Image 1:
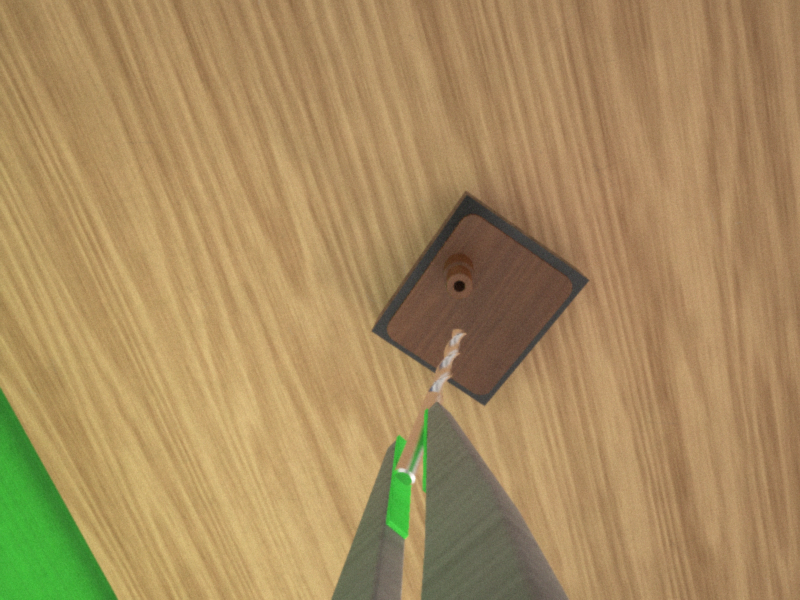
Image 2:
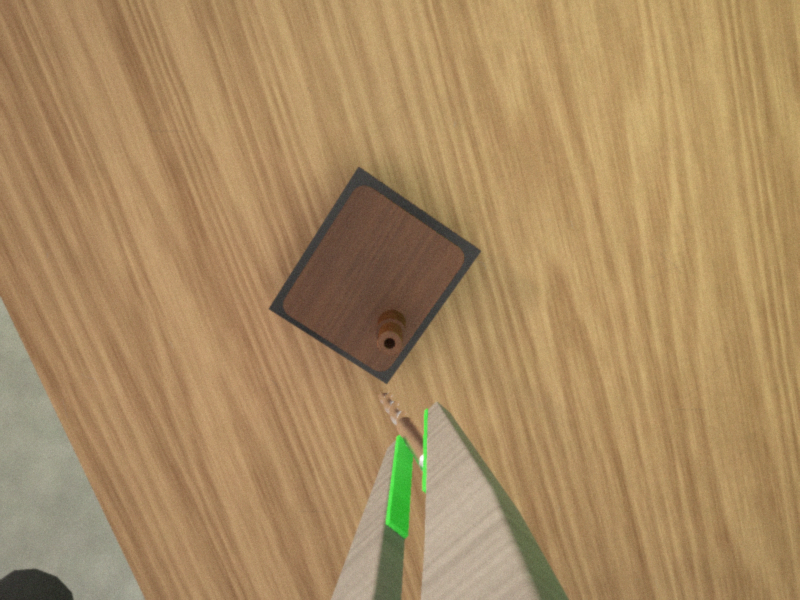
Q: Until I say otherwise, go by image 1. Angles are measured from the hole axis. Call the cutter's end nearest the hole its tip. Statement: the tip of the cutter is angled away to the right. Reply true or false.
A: true
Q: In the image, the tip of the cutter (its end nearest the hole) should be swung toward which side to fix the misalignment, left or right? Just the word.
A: left
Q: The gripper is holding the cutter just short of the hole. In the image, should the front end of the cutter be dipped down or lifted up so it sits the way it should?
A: down
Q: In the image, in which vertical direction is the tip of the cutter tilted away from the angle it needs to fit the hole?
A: Up
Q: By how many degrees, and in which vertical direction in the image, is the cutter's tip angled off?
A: 10° up
